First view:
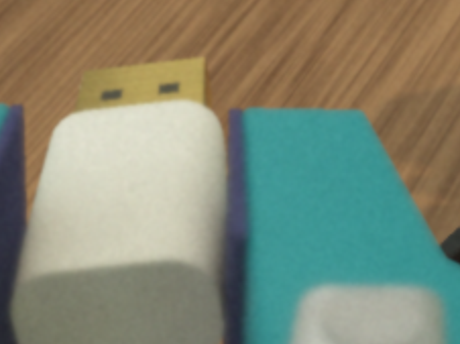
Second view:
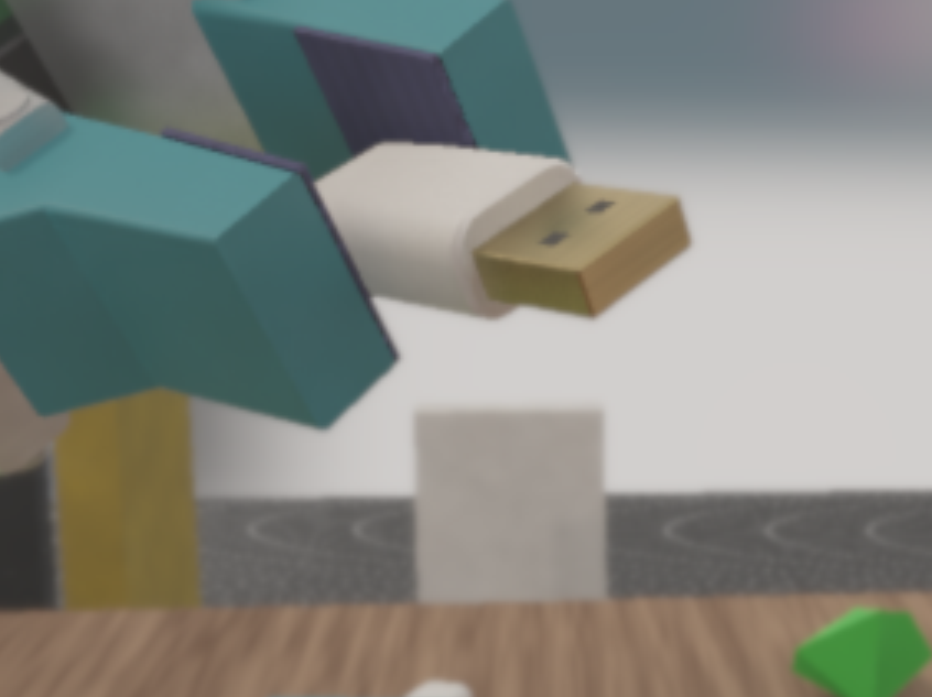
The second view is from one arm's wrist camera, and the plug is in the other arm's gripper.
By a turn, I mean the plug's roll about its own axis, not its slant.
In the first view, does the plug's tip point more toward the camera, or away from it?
Away
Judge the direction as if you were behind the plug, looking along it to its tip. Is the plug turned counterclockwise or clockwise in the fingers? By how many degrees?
Counterclockwise, 9°
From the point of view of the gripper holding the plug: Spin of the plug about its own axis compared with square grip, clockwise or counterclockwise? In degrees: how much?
Counterclockwise, 9°
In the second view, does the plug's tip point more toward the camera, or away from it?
Toward
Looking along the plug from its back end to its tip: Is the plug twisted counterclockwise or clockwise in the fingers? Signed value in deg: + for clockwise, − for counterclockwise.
-9
